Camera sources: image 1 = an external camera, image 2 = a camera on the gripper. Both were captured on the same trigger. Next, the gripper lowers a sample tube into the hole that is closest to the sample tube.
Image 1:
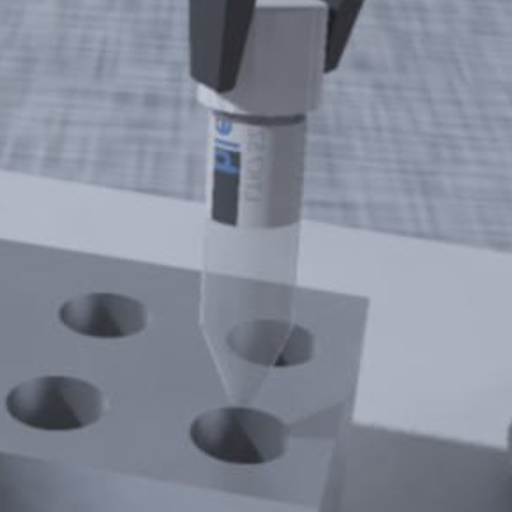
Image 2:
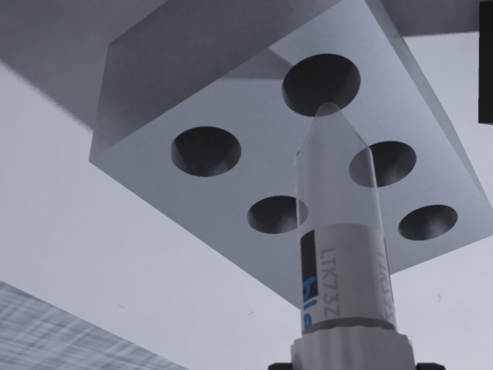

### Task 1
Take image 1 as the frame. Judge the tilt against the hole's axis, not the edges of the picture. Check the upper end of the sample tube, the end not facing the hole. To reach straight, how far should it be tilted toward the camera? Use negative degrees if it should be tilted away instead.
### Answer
8°

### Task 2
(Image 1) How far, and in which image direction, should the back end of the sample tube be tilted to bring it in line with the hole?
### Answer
2° to the right

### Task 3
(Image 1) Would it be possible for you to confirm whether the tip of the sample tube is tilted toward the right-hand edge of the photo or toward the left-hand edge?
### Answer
It is tilted toward the right-hand edge.

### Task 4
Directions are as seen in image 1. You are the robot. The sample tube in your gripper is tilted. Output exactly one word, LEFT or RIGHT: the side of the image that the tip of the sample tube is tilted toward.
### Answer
RIGHT
